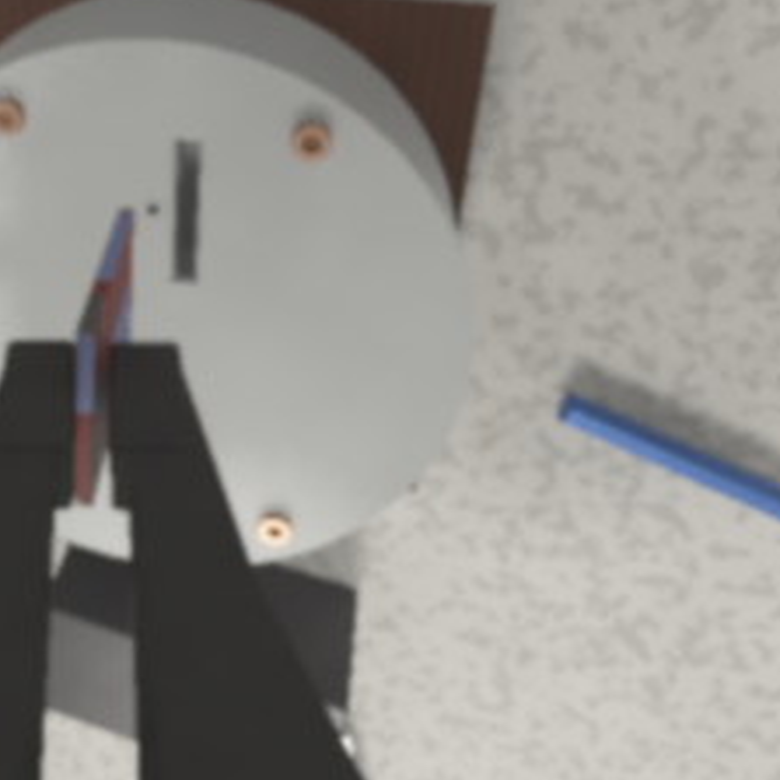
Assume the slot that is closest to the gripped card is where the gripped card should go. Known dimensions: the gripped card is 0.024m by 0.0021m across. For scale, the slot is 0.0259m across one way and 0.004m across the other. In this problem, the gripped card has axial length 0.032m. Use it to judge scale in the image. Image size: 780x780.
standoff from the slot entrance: 27 mm
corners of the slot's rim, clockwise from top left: x=176, y=140, x=201, y=142, x=194, y=281, x=171, y=278
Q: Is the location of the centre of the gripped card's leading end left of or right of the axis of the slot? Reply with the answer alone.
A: left
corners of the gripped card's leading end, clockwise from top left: x=119, y=207, x=134, y=208, x=131, y=357, x=116, y=355
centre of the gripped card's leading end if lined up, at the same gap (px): x=161, y=299
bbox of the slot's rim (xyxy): [171, 140, 201, 281]
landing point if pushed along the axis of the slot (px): x=155, y=199
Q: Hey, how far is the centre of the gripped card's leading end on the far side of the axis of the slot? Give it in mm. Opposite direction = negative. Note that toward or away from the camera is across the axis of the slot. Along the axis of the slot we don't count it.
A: -1
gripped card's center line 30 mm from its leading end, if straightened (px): x=78, y=417
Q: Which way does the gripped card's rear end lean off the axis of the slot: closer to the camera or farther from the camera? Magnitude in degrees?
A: closer, 2.3°
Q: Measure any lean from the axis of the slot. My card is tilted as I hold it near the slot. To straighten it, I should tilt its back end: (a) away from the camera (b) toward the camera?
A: a
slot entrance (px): x=186, y=212
